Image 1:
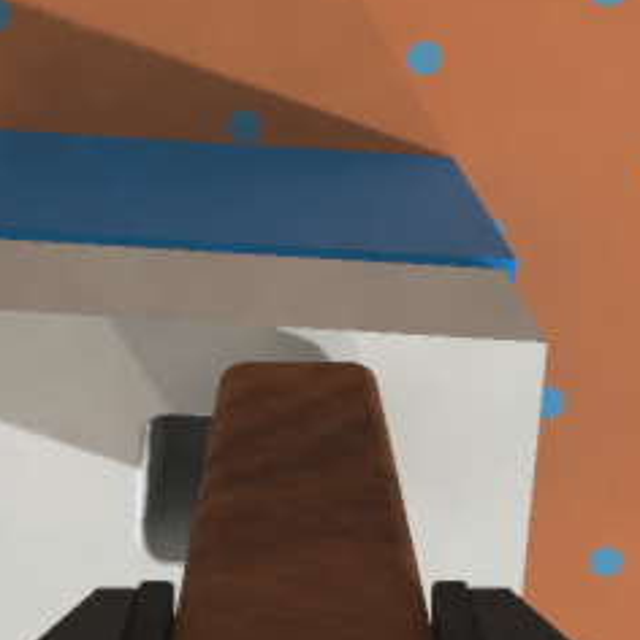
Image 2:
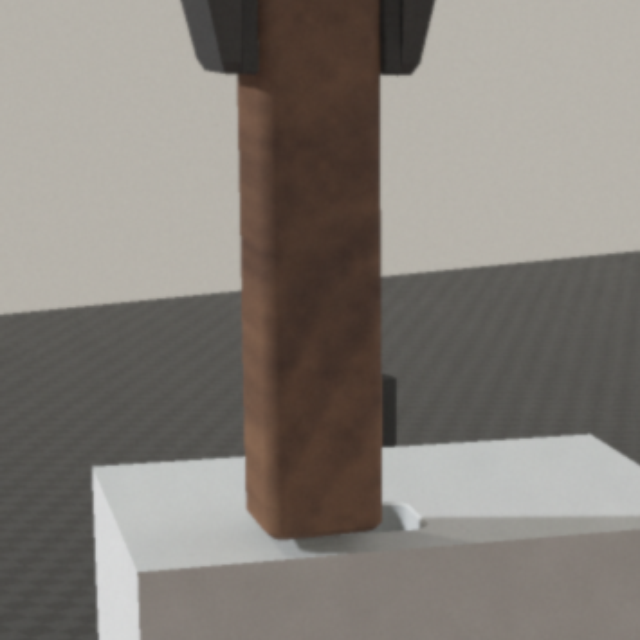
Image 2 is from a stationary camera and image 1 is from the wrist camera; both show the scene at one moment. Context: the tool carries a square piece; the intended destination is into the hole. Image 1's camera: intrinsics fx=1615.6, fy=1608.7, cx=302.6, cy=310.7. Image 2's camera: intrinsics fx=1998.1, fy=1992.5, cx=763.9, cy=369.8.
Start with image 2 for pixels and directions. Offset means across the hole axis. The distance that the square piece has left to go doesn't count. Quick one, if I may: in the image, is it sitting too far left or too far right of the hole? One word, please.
left

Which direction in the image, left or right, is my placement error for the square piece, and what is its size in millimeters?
Left, 6.0 mm

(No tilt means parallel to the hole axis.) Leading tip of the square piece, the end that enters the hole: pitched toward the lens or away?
Away

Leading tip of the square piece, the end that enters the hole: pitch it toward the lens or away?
Toward the lens

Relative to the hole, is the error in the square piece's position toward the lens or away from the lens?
Toward the lens
